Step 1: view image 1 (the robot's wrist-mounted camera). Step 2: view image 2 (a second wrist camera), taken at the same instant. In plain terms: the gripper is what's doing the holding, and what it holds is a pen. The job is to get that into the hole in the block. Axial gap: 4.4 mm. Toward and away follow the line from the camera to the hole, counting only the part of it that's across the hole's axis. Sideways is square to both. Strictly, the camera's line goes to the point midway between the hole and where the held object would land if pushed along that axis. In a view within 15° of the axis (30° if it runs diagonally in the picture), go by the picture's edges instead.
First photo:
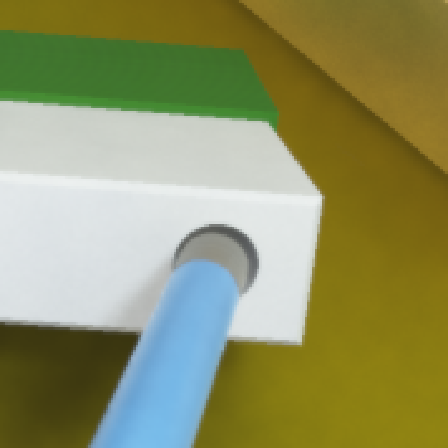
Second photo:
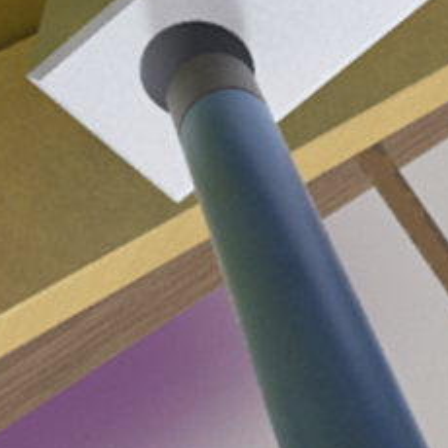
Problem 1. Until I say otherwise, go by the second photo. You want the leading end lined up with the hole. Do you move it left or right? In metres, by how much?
Left, 0.0020 m

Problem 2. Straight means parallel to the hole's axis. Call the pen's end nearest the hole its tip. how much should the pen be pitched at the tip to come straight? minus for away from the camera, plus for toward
+13°
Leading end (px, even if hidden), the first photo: [214, 263]
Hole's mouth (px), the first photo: [215, 265]
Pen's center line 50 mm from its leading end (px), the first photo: [162, 394]
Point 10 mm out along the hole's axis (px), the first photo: [225, 287]
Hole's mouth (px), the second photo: [197, 71]
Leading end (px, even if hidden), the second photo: [211, 93]
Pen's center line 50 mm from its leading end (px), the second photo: [280, 266]
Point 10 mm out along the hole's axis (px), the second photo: [192, 115]
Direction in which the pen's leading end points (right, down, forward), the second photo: [-0.27, -0.26, 0.93]
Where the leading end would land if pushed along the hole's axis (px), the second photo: [213, 74]
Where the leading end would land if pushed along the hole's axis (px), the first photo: [210, 254]

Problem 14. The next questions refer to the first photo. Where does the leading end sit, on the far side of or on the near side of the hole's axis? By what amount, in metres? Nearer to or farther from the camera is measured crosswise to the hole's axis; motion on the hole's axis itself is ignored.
Near side, 0.0020 m

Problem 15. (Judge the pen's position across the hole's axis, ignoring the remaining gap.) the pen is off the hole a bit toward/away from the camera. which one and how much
toward, 2.0 mm

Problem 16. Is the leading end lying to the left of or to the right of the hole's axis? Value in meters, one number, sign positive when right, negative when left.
-0.0001

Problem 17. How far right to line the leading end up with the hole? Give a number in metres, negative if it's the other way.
0.0001
